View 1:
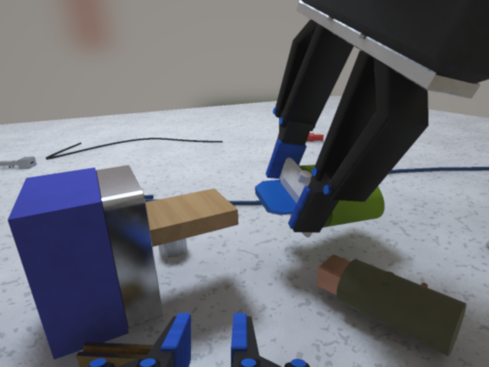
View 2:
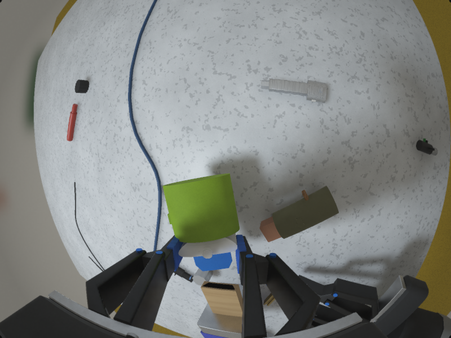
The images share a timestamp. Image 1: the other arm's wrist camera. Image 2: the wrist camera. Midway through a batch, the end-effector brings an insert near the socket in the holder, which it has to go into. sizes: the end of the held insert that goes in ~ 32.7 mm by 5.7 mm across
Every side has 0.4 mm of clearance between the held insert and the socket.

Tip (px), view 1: x=261, y=200
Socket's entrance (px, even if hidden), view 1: x=226, y=205
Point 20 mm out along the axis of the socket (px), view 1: x=254, y=198
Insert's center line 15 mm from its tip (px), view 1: x=281, y=198
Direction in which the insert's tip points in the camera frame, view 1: [-0.90, 0.08, -0.44]
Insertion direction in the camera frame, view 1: [-0.90, 0.18, -0.39]
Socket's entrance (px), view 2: x=219, y=286
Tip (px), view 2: x=215, y=268
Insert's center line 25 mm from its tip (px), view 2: x=209, y=245
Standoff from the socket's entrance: 24 mm
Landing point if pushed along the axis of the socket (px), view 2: x=221, y=285
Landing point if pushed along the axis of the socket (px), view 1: x=227, y=208
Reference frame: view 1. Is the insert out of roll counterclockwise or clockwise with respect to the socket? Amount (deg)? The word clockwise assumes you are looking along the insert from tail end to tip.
Counterclockwise, 20°
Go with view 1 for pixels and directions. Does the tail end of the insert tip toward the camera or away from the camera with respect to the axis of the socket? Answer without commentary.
Away
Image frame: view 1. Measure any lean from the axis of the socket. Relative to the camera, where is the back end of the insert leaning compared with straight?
Away from the camera
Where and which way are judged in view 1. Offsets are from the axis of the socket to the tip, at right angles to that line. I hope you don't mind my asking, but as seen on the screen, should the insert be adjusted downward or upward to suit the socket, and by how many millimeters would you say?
Upward, 2 mm
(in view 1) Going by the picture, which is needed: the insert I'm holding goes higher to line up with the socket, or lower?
higher
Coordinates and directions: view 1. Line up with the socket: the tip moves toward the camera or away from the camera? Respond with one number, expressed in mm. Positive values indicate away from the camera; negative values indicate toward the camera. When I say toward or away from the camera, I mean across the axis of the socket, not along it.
1
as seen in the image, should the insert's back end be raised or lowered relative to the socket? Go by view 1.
it should be raised.
